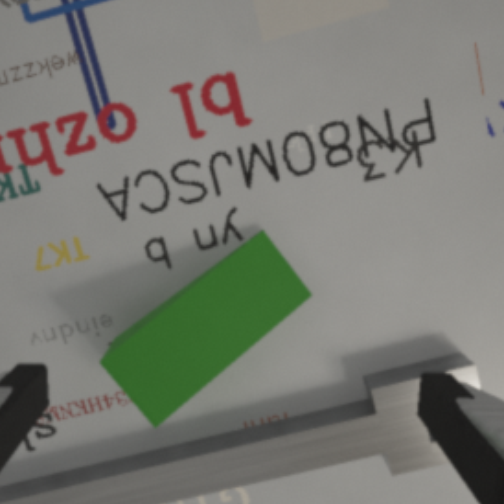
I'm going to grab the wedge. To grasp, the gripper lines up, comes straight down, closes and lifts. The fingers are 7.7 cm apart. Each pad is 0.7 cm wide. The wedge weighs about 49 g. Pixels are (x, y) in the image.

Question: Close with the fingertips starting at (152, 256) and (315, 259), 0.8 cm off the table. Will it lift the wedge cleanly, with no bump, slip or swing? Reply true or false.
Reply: false
